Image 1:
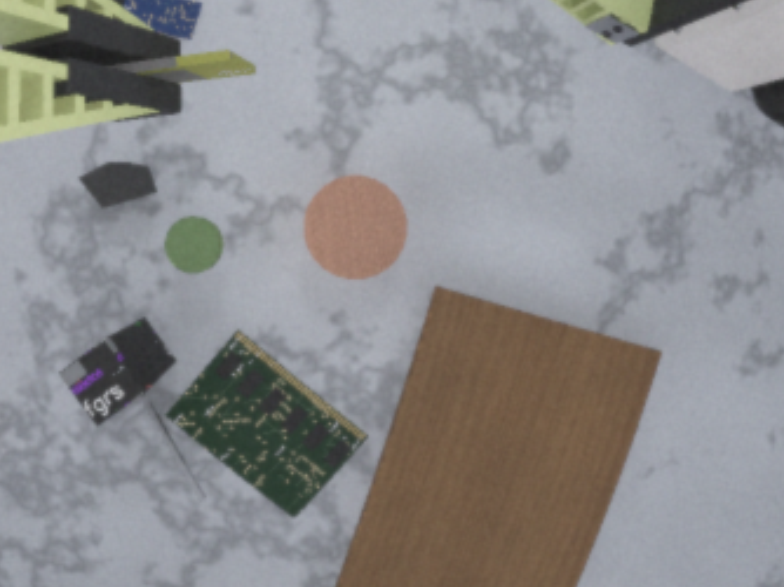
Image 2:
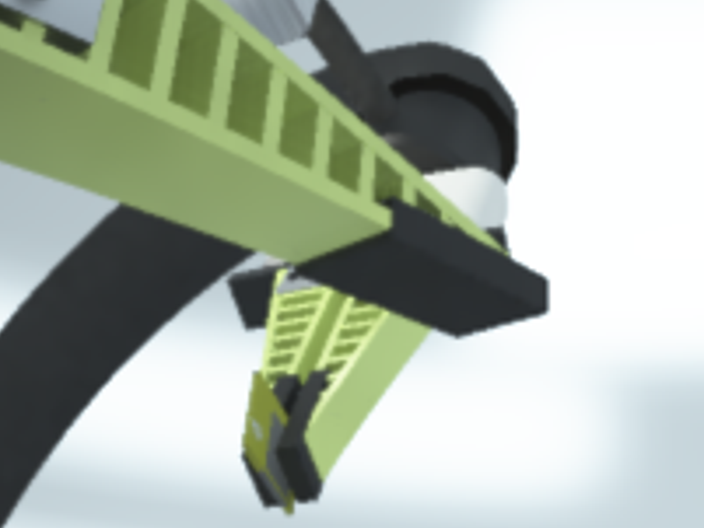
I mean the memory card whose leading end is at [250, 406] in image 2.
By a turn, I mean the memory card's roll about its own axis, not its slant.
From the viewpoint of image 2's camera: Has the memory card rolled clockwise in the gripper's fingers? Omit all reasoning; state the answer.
no
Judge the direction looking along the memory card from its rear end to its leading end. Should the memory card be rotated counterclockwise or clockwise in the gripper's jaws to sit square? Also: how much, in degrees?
4° counterclockwise
